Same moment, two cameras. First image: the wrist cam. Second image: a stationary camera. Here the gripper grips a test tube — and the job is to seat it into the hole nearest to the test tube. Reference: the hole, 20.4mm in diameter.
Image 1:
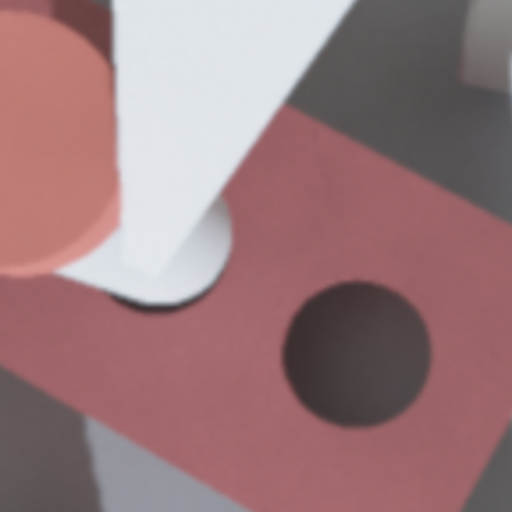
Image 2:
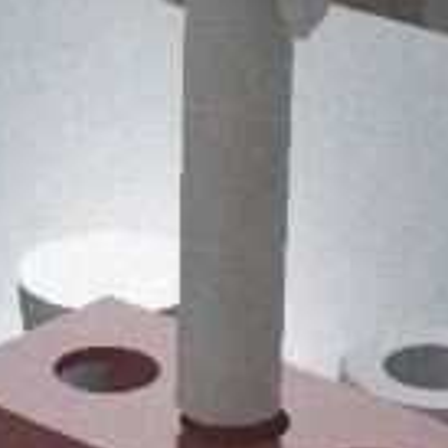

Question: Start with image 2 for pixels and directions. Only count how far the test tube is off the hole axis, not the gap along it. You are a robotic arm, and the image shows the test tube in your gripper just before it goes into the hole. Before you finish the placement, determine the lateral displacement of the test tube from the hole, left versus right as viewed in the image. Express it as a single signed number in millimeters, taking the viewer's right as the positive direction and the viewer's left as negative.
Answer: -1.3 mm

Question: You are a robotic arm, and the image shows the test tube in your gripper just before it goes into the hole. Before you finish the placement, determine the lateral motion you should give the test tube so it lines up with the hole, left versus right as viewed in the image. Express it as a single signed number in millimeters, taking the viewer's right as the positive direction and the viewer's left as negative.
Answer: +1.3 mm

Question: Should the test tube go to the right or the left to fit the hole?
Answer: It should go to the right.
